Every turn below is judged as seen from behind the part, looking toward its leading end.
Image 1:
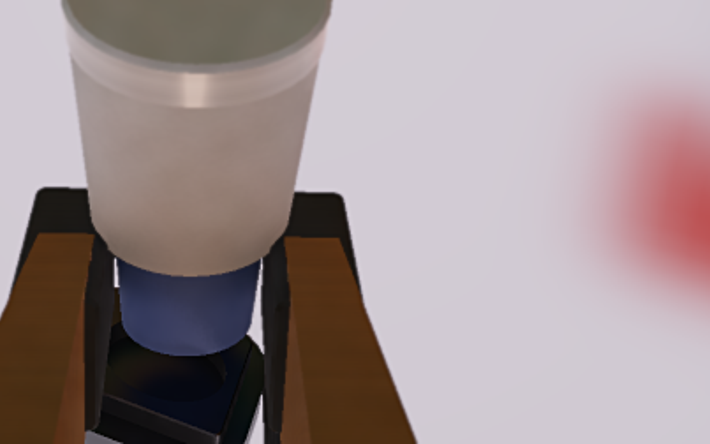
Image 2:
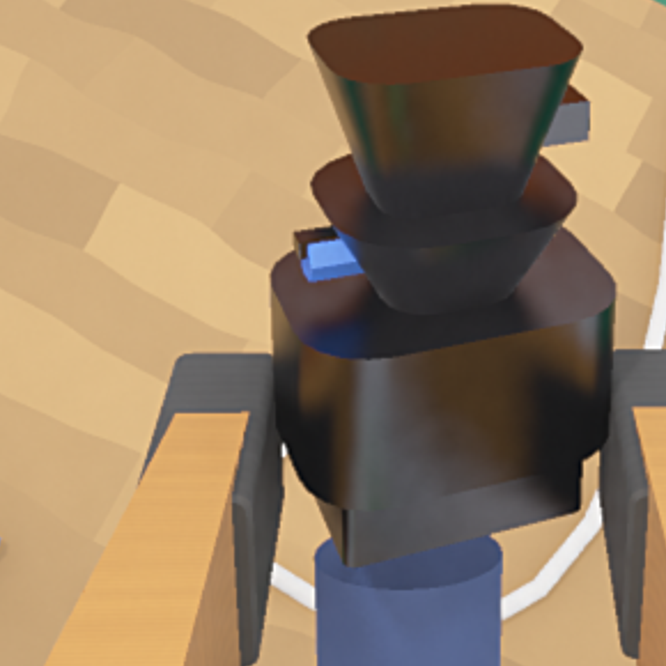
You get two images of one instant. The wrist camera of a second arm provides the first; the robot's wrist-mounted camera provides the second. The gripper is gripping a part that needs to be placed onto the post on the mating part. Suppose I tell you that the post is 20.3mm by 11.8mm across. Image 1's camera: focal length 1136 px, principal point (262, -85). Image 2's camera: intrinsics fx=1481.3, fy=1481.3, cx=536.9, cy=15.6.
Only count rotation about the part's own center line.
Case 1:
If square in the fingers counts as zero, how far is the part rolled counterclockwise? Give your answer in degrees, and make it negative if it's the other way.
+19
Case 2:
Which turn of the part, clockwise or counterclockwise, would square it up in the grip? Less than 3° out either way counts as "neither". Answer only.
Clockwise
